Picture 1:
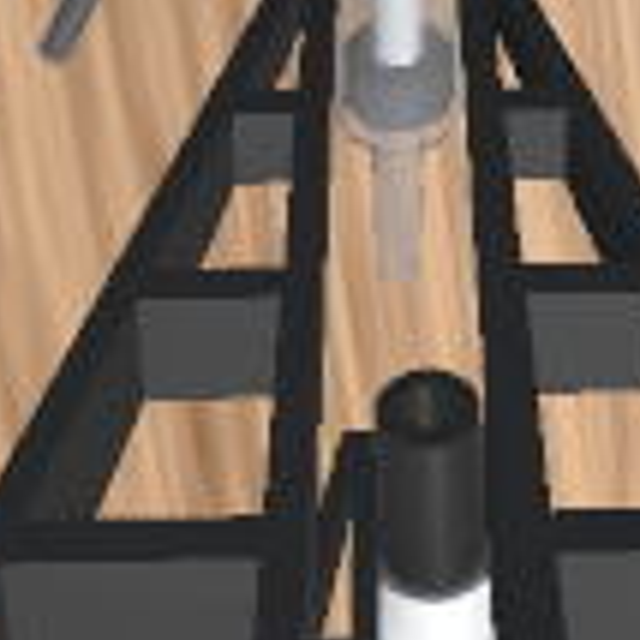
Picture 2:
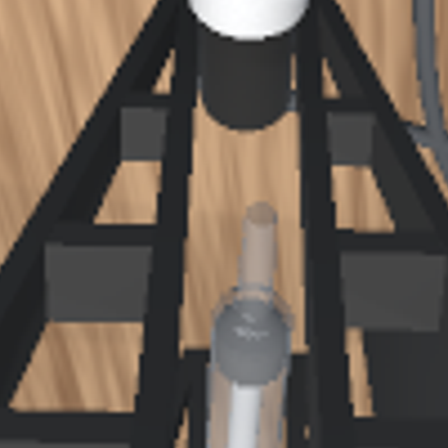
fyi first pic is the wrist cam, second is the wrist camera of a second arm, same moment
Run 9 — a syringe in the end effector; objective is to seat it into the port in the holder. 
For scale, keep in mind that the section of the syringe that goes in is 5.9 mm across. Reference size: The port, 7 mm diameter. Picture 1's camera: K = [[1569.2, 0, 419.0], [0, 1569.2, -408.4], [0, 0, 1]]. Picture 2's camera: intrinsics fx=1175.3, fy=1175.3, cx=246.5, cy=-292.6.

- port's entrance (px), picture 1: [427, 405]
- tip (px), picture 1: [397, 270]
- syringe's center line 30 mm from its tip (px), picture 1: [397, 58]
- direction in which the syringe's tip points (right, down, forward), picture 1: [0.00, 0.93, 0.38]
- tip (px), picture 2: [261, 213]
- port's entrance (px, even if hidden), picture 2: [245, 95]
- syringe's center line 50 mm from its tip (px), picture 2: [243, 432]
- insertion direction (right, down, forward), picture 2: [0.02, -0.85, -0.53]
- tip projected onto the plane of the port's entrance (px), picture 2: [265, 118]
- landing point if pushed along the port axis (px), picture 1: [404, 431]
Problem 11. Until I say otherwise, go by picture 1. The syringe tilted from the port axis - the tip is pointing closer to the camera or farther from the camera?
farther
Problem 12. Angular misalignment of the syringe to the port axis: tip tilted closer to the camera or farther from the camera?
farther
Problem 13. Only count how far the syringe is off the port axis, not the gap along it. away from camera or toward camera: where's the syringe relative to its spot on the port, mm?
toward camera, 3.9 mm
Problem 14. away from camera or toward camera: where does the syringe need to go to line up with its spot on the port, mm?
away from camera, 3.9 mm
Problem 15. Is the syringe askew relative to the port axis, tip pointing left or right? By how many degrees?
left, 2°
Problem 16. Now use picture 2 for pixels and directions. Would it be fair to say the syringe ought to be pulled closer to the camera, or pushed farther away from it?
pushed
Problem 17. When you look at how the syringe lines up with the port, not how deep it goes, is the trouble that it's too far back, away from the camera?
No
